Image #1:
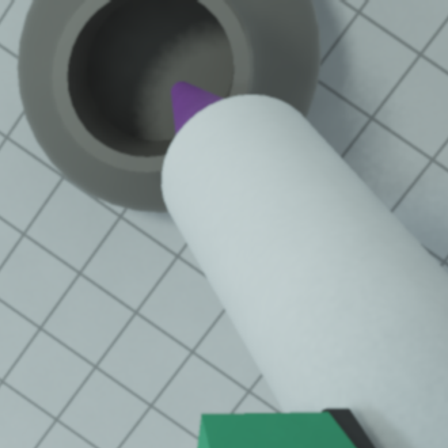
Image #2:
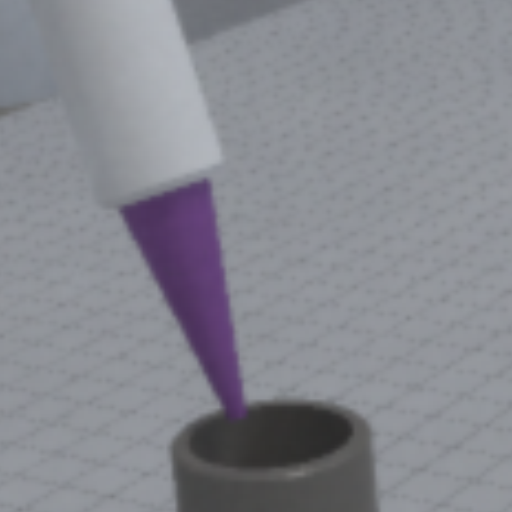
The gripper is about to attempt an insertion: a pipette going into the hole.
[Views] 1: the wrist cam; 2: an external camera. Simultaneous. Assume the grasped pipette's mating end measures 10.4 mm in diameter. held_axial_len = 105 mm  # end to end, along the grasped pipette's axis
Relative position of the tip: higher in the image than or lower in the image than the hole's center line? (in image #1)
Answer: Lower
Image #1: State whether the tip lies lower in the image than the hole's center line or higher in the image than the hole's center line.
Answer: Lower
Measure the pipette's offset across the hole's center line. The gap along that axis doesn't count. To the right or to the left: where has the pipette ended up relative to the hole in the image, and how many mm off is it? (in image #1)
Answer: To the right, 3.4 mm
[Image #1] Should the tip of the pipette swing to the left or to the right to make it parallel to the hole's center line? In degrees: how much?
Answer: 14° right
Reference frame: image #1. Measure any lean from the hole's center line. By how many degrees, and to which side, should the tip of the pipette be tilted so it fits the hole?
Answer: 14° to the right
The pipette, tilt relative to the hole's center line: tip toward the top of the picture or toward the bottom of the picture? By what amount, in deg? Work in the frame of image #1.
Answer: 14° up
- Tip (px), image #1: (180, 91)
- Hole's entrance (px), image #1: (149, 73)
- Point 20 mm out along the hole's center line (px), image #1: (139, 80)
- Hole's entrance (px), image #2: (270, 435)
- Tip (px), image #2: (237, 417)
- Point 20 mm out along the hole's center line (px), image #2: (253, 255)
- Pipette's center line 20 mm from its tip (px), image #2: (178, 238)
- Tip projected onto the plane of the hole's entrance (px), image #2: (239, 431)
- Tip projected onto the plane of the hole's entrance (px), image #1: (181, 90)
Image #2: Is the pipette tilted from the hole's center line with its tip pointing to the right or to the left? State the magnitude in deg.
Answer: 13° right
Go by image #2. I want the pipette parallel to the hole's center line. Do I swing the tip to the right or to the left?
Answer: Left
